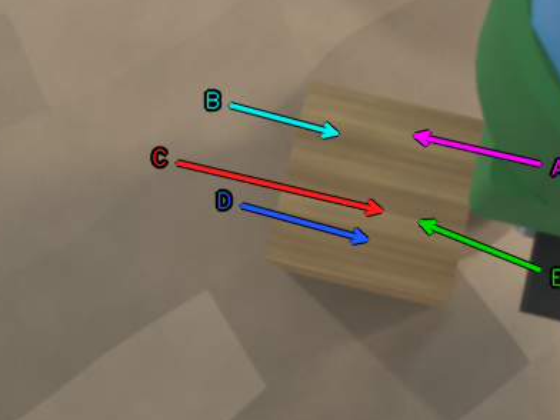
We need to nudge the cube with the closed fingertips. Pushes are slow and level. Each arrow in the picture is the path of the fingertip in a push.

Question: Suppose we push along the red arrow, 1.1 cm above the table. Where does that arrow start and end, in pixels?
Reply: From (178, 163) to (379, 210)

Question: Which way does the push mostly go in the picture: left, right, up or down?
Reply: right

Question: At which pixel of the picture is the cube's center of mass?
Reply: (377, 202)

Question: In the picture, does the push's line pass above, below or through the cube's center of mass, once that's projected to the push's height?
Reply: Through it

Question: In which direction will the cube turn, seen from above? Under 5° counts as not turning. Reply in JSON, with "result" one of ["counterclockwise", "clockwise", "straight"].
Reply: {"result": "straight"}
